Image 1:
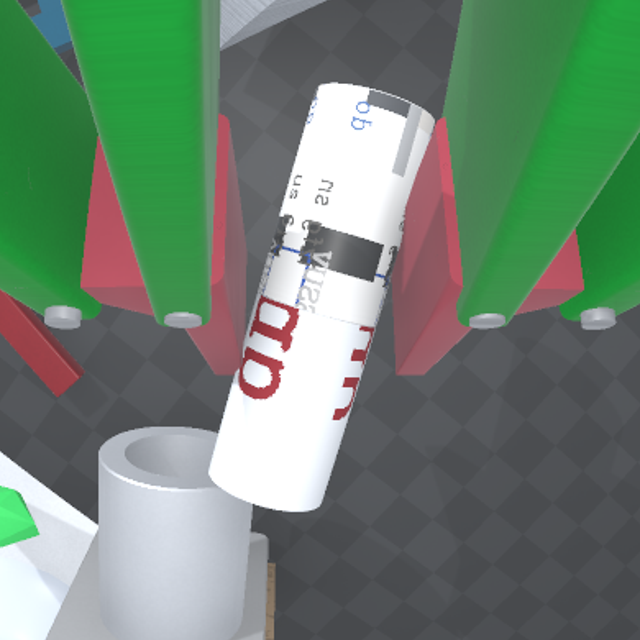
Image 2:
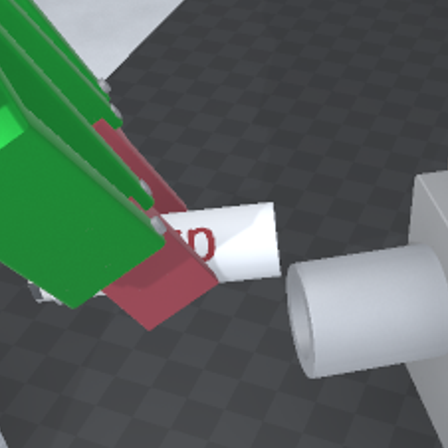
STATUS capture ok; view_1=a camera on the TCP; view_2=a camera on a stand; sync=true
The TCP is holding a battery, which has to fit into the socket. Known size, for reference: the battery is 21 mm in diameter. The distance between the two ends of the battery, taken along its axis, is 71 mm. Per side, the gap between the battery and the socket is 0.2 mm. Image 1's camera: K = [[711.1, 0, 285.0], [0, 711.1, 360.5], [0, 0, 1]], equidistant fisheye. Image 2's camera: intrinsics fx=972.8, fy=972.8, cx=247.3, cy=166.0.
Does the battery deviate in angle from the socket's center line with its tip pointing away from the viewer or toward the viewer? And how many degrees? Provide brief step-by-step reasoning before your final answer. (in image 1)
If it were straight, the battery would be seen about 65° from end-on
It's seen about 71° from end-on
Its back end leans 71 - 65 = 6° away from the viewer, so its tip points toward the viewer
Answer: 6 degrees toward
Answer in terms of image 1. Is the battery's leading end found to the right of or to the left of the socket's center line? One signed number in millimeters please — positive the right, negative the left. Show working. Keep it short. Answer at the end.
Tip at (264, 487), socket at (177, 454)
Gap along the axis ≈ 2.1 mm
Pushed straight in, it lands at (263, 497)
Its miss has a component of 88.9 px to the right
Scale that way ≈ 5.25 px/mm
Offset = 88.9 / 5.25 = 16.9 mm
Answer: 16.9
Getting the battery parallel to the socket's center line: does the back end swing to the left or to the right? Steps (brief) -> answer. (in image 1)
Tip at (264, 487)
50 mm back along its center line: (344, 214)
If it were straight, that would be at (293, 203)
The difference has a component of 54.3 px to the right
At about 6.02 px/mm, that's 54.3 / 6.02 = 9.0 mm
Its back end leans asin(9.0 / 50) = 10° that way, so its tip points to the left
Answer: Left
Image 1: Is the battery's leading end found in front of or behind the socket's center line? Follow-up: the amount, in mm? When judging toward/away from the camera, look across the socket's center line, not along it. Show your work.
Image 1: tip at (264, 487), socket at (177, 454)
Image 2: tip at (278, 238), socket at (300, 320)
Let g be the gap along the axis, d the offset away from image 1's camera, and s the offset to the right in image 1
s ≈ 16.9 mm
In image 1 it looks -5.1 mm out along the axis: 0.92 g + 0.4 d - 0.03 s = -5.1
In image 2 it looks -23.6 mm across the axis (down is positive): 0.73 d - 0.68 s = -23.6
Solving: g = 2.2 mm, d = -16.6 mm
Answer: 16.6 mm in front
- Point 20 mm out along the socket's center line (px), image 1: (183, 358)
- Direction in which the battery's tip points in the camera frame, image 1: [-0.27, 0.95, 0.16]
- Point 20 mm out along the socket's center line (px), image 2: (229, 332)
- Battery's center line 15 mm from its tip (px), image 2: (225, 244)
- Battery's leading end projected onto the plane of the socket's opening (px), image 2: (285, 237)
